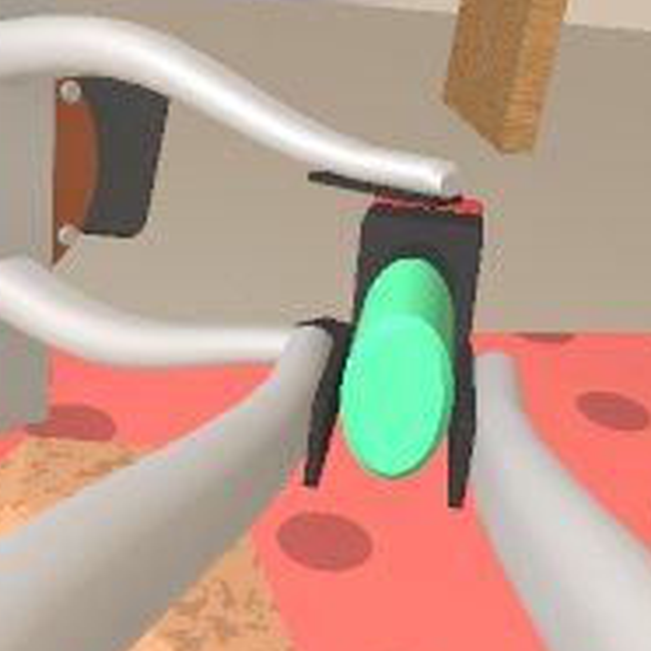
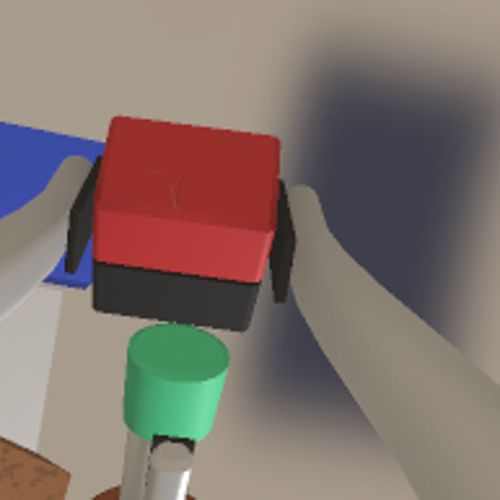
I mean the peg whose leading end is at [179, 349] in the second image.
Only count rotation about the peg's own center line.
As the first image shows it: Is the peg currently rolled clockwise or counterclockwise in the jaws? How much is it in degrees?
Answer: counterclockwise, 2°
